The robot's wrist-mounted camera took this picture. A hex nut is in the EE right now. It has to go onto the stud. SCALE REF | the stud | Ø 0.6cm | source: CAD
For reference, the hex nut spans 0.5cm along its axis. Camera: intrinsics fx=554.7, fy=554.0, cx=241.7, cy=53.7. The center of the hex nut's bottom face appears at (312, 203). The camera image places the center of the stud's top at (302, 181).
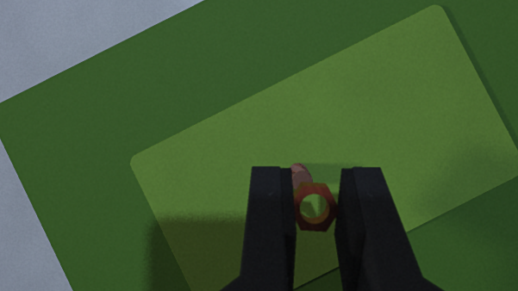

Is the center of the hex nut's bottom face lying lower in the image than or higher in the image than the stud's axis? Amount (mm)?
0 mm
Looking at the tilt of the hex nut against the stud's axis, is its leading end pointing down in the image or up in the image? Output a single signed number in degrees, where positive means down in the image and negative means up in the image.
0
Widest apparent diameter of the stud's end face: 21 px
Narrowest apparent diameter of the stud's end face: 21 px
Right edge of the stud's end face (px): (312, 181)
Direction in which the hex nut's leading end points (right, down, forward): [0.02, 0.04, 1.00]
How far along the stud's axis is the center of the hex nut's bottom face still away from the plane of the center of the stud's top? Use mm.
Hard to tell from nearly end-on: about 22 to 38 mm. A look from the side would help.
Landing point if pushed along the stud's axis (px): (302, 182)
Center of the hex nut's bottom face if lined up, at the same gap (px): (312, 202)
